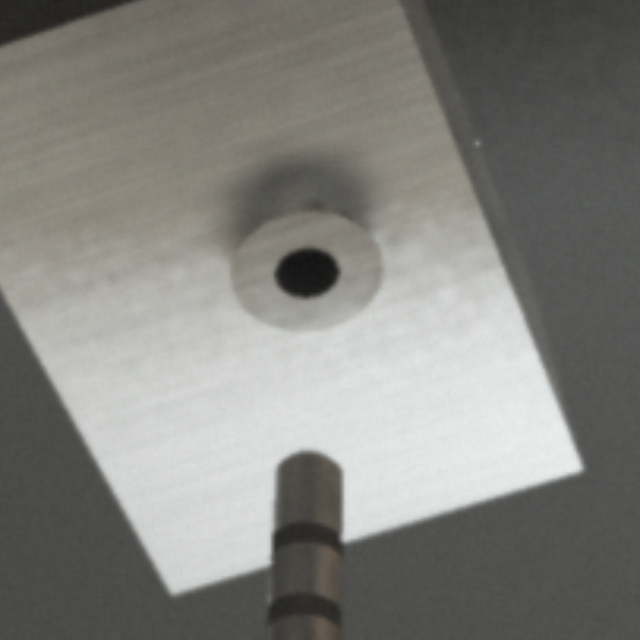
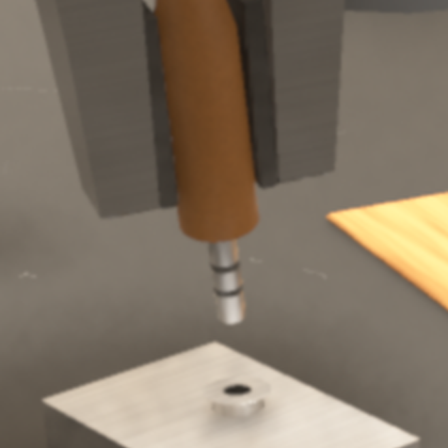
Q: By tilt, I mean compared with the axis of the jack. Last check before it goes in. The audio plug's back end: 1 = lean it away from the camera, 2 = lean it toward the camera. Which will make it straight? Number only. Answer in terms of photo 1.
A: 2
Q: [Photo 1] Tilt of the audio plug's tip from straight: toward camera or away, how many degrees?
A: Toward, 10°
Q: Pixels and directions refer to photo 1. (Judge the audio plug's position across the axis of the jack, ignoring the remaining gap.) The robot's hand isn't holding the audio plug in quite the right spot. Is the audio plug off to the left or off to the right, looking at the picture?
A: It's off to the left.
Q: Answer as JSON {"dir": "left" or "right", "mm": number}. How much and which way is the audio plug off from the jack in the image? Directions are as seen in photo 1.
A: {"dir": "left", "mm": 0.9}
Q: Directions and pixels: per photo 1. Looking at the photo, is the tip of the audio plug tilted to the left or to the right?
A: To the right.
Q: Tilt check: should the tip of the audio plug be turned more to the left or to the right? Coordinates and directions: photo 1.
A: left
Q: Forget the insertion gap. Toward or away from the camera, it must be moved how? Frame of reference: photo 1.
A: Toward the camera
